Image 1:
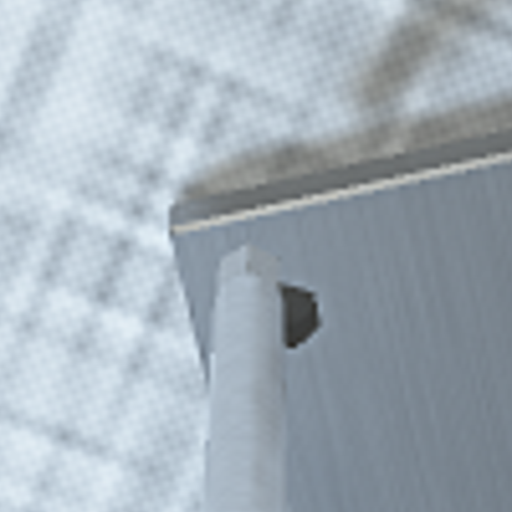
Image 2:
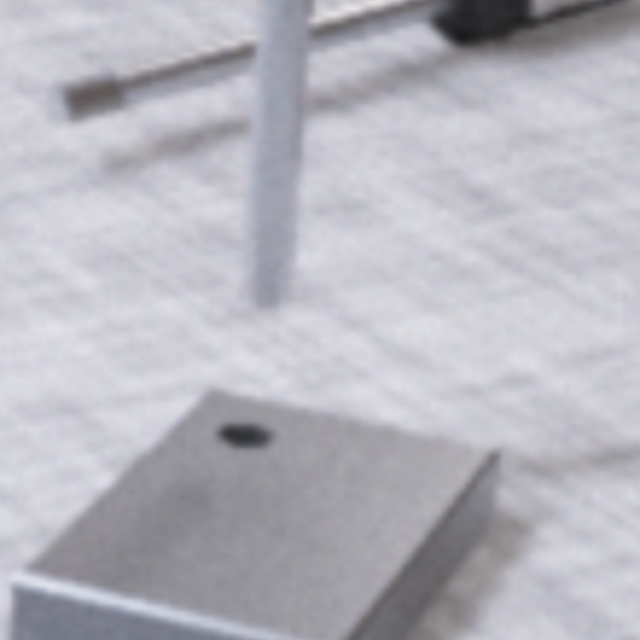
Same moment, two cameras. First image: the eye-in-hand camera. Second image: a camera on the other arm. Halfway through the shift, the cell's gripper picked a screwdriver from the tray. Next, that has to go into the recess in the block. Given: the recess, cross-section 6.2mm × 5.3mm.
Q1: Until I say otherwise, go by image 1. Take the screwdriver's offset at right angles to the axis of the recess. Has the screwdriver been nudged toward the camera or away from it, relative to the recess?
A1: Toward it

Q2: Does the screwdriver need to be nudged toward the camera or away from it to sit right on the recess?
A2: Away from it

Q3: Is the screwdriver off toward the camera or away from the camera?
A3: toward the camera

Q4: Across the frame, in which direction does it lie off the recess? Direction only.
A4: left

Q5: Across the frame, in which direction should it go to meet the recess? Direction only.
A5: right

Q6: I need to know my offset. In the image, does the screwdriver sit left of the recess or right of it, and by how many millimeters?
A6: Left of it, 3 mm

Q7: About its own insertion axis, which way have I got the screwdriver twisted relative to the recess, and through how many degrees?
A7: Clockwise, through 10 degrees.

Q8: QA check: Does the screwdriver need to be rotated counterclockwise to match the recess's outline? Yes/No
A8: Yes
